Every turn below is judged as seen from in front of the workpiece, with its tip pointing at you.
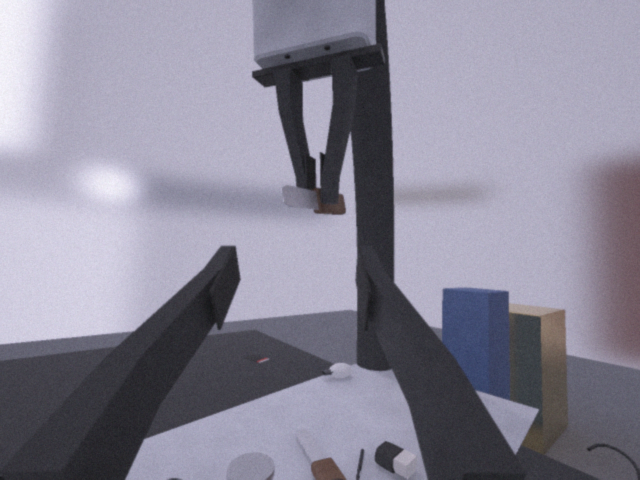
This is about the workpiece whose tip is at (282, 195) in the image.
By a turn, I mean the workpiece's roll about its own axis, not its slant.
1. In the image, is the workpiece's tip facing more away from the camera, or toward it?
toward

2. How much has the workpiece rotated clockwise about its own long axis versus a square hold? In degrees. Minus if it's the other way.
-9
